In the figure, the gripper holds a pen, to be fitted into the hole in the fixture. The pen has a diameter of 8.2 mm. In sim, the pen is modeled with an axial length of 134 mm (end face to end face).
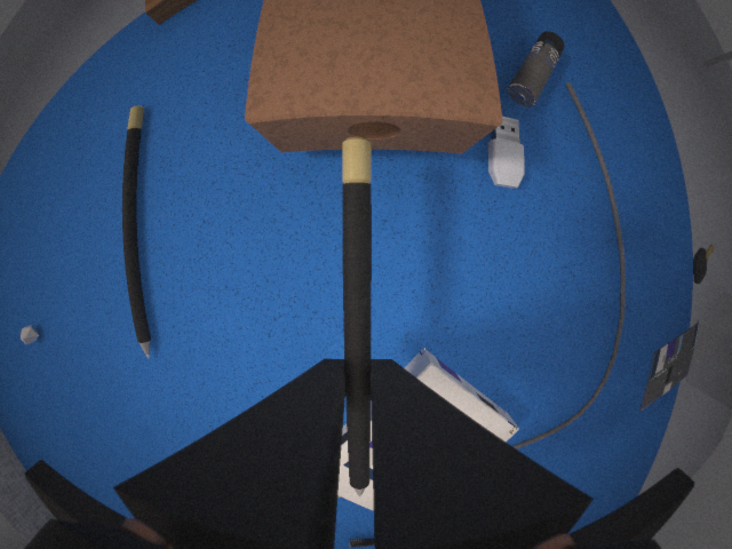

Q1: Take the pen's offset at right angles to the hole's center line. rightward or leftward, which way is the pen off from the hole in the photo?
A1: leftward
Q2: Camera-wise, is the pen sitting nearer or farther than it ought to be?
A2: nearer
